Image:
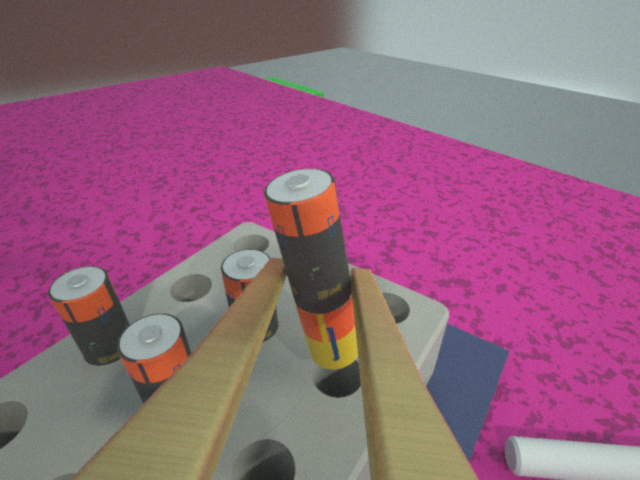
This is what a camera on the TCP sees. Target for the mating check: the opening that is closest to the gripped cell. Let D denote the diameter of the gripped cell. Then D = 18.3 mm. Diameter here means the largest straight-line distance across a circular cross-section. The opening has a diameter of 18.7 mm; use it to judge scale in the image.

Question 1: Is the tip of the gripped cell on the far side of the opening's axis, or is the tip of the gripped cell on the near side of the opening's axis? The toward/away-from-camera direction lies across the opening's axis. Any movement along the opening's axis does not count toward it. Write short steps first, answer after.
Tip at (335, 347), opening at (337, 374)
Gap along the axis ≈ 11.0 mm
Pushed straight in, it lands at (334, 366)
Its miss has a component of 7.1 px to the far side
Scale that way ≈ 2.36 px/mm
Offset = 7.1 / 2.36 = 3.0 mm
Answer: Far side
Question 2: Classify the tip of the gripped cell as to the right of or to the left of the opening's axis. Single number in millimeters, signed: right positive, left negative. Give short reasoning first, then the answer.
Tip at (335, 347), opening at (337, 374)
Gap along the axis ≈ 11.0 mm
Pushed straight in, it lands at (334, 366)
Its miss has a component of 3.3 px left
Scale that way ≈ 2.75 px/mm
Offset = 3.3 / 2.75 = 1.2 mm
Answer: -1.2
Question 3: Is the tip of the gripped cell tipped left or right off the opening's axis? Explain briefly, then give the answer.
Tip at (335, 347)
50 mm back along its center line: (309, 232)
If it were straight, that would be at (338, 230)
The difference has a component of 29.0 px left
At about 3.64 px/mm, that's 29.0 / 3.64 = 8.0 mm
Its rear end leans asin(8.0 / 50) = 9° that way, so its tip points right
Answer: Right
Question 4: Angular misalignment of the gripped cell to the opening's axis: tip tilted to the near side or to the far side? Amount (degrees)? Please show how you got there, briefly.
Tip at (335, 347)
50 mm back along its center line: (309, 232)
If it were straight, that would be at (338, 230)
The difference has a component of 1.4 px to the near side
At about 2.08 px/mm, that's 1.4 / 2.08 = 0.7 mm
Its rear end leans asin(0.7 / 50) = 1° that way, so its tip points to the far side
Answer: Far side, 1 degree
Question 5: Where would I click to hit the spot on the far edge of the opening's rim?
(338, 352)
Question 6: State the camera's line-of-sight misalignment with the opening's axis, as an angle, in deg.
35 degrees
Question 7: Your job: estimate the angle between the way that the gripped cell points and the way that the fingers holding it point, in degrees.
68 degrees
